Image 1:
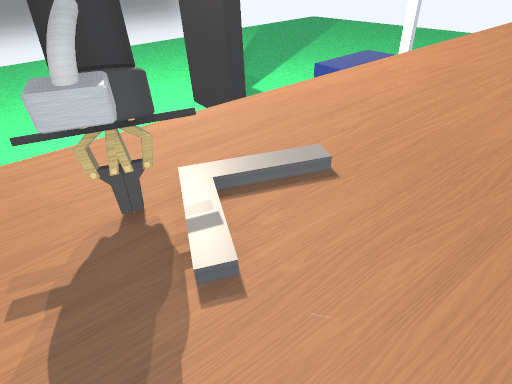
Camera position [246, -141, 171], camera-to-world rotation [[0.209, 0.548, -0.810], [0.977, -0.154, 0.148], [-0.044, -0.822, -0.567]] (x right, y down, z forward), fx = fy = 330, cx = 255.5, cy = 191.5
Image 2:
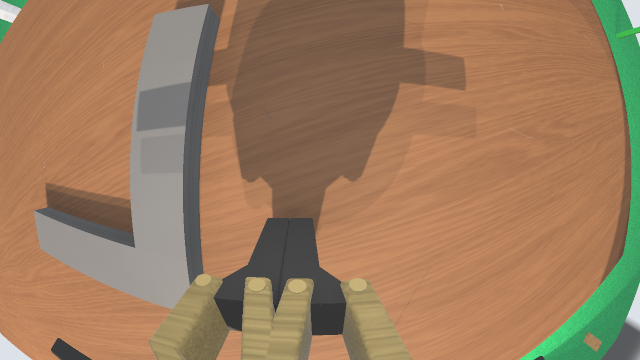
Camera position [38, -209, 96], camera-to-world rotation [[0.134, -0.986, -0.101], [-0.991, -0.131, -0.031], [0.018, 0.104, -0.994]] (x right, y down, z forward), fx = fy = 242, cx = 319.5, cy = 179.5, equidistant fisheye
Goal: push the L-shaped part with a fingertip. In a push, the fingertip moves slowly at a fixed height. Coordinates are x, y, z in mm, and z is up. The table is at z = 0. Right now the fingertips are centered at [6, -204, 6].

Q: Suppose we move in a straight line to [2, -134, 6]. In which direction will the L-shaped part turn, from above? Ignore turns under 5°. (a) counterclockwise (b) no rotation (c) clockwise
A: b
